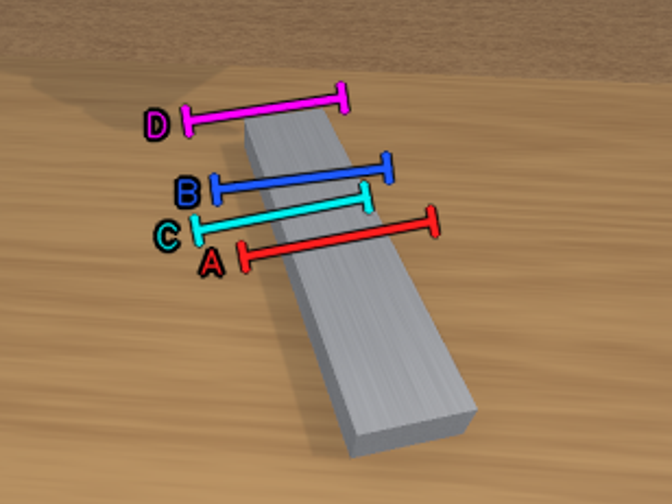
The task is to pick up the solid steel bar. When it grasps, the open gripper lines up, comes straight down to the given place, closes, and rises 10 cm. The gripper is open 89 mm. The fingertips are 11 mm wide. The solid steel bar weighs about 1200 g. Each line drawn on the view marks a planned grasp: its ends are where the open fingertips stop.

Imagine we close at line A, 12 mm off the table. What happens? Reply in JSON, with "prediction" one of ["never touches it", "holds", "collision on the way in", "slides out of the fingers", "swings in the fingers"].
{"prediction": "holds"}
